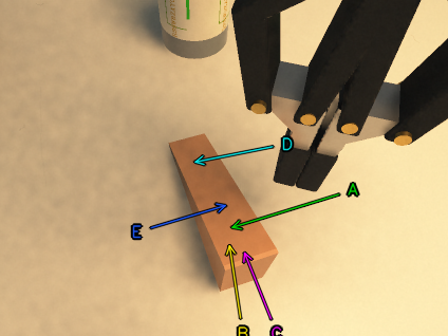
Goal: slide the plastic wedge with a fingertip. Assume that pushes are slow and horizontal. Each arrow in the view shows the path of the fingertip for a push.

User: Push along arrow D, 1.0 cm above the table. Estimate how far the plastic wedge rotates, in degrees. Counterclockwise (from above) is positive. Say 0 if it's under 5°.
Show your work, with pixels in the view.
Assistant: The push goes from (272, 146) to (195, 161).
In the view, it goes mostly left.
The center of mass is at (220, 216).
The push's line passes above the center of mass.
Pushing left, above the center of mass, turns it counterclockwise.
Answer: 25
